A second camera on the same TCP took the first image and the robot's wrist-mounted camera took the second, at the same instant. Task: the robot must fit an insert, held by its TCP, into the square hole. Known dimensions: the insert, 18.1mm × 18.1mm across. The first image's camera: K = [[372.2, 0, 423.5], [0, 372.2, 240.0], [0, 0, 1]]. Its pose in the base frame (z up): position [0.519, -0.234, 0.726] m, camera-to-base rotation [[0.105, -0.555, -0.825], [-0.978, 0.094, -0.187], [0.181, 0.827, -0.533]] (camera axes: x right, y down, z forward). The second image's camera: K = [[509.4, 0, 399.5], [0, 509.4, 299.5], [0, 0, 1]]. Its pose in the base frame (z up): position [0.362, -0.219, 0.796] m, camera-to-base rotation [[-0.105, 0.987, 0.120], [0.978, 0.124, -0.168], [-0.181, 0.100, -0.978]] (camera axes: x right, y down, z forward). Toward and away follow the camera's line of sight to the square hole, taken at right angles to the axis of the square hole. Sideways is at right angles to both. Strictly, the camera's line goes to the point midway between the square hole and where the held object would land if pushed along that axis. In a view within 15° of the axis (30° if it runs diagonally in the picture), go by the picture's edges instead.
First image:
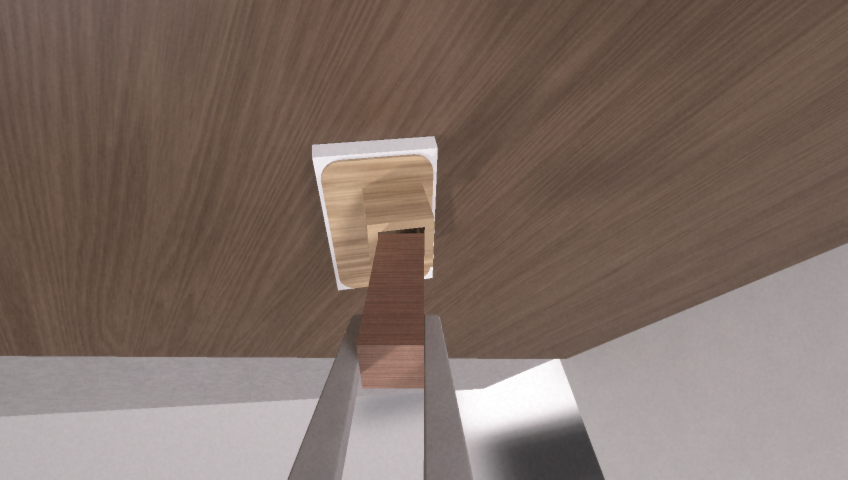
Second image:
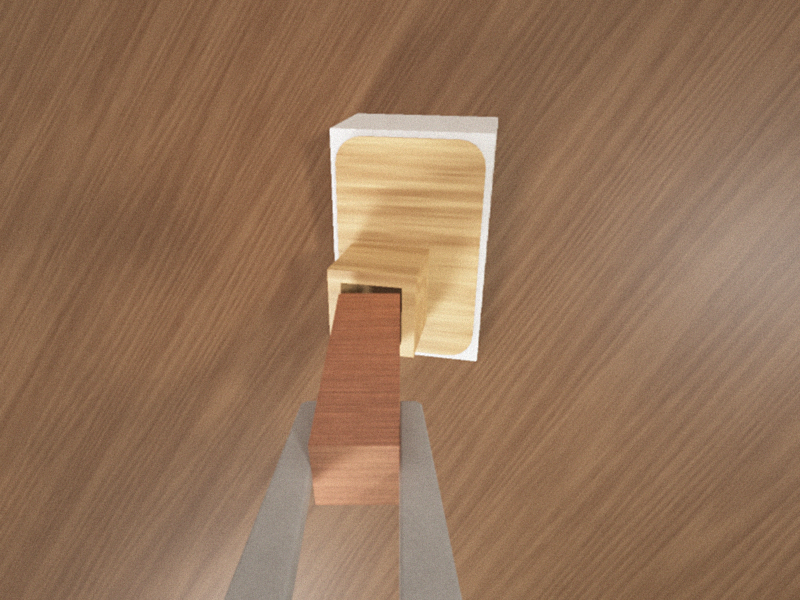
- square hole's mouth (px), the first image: [402, 247]
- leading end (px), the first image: [402, 252]
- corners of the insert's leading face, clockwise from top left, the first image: [378, 233], [423, 233], [423, 270], [381, 270]
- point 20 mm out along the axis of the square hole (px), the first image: [409, 281]
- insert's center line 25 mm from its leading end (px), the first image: [398, 290]
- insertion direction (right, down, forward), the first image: [-0.19, -0.63, 0.75]
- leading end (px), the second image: [370, 318]
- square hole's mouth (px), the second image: [371, 314]
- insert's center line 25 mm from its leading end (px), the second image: [365, 371]
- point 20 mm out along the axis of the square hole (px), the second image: [353, 343]
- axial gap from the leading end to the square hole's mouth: 3.2 mm
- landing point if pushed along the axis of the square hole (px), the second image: [372, 314]
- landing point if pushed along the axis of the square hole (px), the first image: [400, 247]
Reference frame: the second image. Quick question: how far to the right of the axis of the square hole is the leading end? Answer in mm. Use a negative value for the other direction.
0.4
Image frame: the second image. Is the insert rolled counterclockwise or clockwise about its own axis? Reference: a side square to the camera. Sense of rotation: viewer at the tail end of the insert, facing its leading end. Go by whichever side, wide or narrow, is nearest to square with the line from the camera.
counterclockwise
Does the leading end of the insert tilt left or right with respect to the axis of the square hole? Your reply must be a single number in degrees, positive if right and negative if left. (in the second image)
-13.8
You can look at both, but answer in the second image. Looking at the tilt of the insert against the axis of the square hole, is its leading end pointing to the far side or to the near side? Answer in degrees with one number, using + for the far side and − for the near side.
-2.1
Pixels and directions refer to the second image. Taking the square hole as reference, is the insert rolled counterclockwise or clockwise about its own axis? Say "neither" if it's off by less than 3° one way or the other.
neither
